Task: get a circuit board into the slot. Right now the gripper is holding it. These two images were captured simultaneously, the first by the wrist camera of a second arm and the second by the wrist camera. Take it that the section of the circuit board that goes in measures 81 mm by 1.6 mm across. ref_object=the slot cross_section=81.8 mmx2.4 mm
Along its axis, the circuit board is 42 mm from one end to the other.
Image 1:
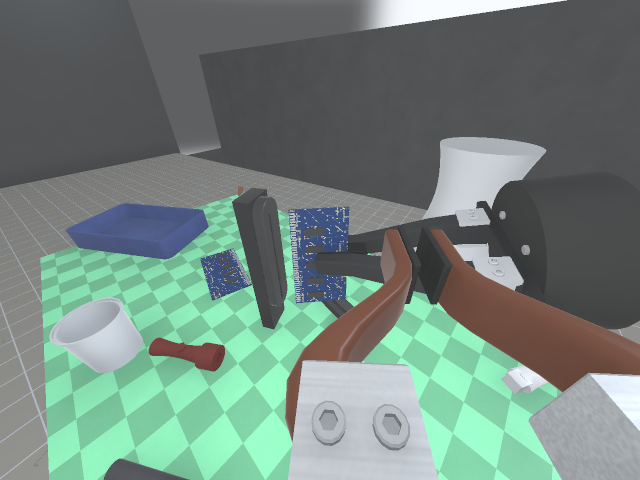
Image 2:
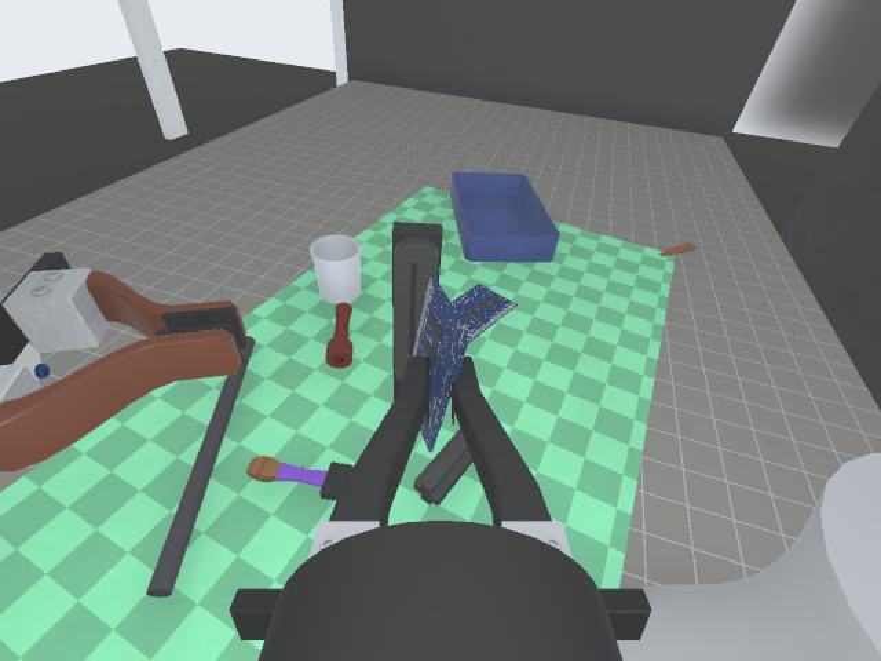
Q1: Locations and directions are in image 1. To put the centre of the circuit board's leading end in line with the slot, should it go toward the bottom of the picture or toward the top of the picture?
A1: down

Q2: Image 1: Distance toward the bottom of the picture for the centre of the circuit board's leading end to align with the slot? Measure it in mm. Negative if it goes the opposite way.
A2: 2.8

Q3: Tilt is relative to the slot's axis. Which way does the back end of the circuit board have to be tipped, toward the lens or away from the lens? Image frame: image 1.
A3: Toward the lens

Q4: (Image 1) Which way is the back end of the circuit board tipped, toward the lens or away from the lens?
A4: Away from the lens

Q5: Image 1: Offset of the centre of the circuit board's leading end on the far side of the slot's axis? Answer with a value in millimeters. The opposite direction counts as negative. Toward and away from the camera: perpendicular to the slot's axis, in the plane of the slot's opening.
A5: 1.3

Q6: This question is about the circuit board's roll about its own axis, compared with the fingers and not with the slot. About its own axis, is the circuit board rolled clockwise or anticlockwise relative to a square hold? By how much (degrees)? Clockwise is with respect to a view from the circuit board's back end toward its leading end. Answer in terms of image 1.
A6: clockwise, 13°

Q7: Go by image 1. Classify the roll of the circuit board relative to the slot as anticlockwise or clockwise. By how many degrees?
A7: clockwise, 9°

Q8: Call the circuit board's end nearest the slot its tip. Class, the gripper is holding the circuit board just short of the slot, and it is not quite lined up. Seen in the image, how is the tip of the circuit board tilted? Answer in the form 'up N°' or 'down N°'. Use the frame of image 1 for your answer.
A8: down 14°
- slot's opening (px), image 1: [277, 261]
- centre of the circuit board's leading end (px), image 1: [292, 260]
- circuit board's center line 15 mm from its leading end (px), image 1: [312, 259]
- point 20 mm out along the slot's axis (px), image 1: [301, 266]
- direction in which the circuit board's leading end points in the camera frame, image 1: [-0.99, 0.06, -0.09]
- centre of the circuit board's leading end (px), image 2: [416, 340]
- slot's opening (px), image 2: [412, 327]
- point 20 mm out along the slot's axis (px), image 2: [410, 353]
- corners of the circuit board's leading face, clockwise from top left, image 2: [429, 278], [432, 278], [406, 389], [403, 390]
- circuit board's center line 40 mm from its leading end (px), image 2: [446, 396]
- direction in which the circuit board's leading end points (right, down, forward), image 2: [-0.38, -0.64, 0.67]
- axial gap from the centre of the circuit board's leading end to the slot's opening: 11.5 mm
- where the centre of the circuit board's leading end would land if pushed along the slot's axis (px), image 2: [417, 325]
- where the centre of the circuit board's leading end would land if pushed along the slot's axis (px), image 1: [278, 258]
